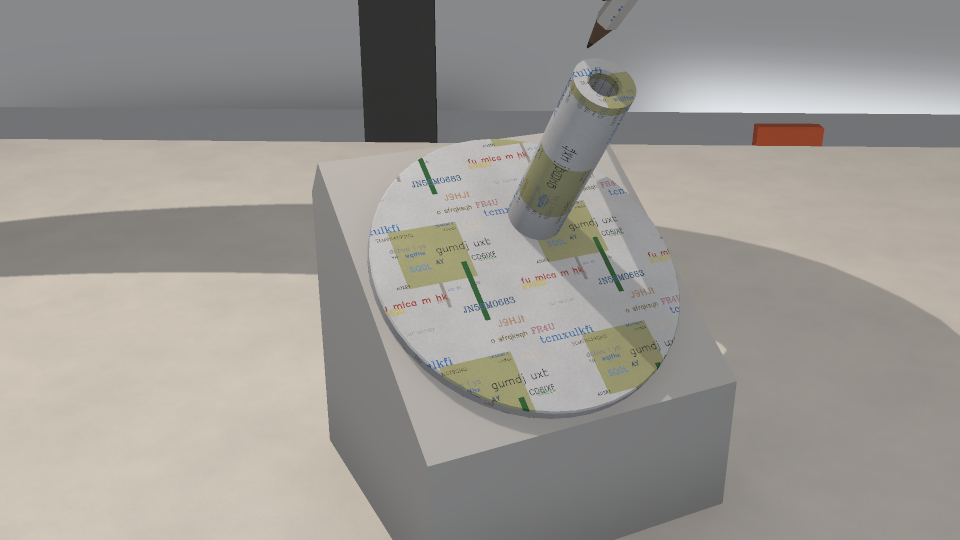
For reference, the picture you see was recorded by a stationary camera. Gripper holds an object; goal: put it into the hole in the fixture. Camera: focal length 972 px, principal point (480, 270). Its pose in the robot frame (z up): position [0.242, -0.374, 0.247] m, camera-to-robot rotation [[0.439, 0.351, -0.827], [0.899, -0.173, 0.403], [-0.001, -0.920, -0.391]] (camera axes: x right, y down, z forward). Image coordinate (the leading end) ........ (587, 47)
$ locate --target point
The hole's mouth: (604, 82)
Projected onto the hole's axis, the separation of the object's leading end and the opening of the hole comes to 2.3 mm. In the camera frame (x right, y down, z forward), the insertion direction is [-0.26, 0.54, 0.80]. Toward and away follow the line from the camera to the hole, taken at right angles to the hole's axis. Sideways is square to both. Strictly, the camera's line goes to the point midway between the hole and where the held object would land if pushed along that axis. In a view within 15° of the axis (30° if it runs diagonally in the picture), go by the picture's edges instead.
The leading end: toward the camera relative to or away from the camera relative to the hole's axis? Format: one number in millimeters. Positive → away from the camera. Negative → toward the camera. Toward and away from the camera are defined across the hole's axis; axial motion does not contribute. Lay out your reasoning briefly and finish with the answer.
Leading end at (587, 47), hole at (604, 82)
Gap along the axis ≈ 2.3 mm
Pushed straight in, it lands at (585, 52)
Its miss has a component of 18.9 px away from the camera
Scale that way ≈ 1.93 px/mm
Offset = 18.9 / 1.93 = 9.8 mm
Final answer: +9.8
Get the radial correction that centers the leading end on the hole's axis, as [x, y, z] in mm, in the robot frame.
[11.7, 1.0, -8.6]
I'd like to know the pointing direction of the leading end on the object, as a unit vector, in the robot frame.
[-0.69, -0.07, -0.72]
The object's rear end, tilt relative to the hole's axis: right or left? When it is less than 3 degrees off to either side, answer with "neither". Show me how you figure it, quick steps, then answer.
Leading end at (587, 47)
20 mm back along its center line: (615, 9)
If it were straight, that would be at (608, 3)
The difference has a component of 8.9 px right
At about 3.06 px/mm, that's 8.9 / 3.06 = 2.9 mm
Its rear end leans asin(2.9 / 20) = 8° that way, so its leading end points left
Final answer: right
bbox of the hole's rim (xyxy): [589, 71, 619, 94]
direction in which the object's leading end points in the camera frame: [-0.37, 0.43, 0.82]
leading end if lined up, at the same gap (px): (607, 78)
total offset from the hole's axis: 14.5 mm
